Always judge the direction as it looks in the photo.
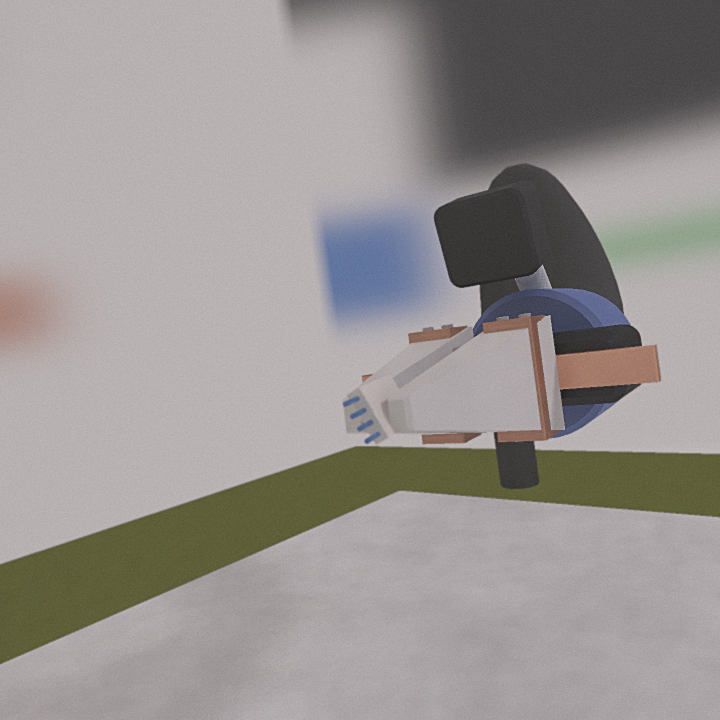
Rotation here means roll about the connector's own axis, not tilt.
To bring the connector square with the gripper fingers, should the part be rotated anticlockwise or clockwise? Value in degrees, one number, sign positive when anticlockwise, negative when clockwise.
-23
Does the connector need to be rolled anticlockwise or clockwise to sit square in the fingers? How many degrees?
23° clockwise
